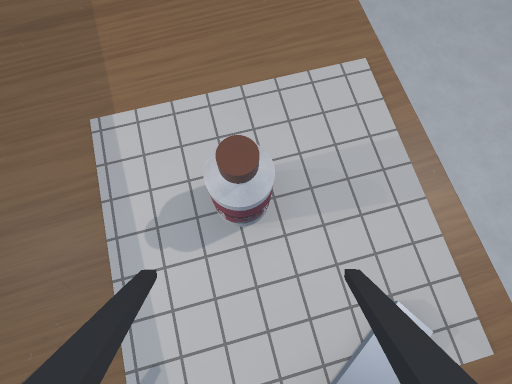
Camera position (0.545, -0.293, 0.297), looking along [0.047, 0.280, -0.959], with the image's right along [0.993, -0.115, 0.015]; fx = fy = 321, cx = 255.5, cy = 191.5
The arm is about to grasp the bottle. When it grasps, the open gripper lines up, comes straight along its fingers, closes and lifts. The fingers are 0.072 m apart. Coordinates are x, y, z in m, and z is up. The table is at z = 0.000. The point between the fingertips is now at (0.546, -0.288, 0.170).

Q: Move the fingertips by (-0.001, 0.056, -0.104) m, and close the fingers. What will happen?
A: It slips out as the fingers close.
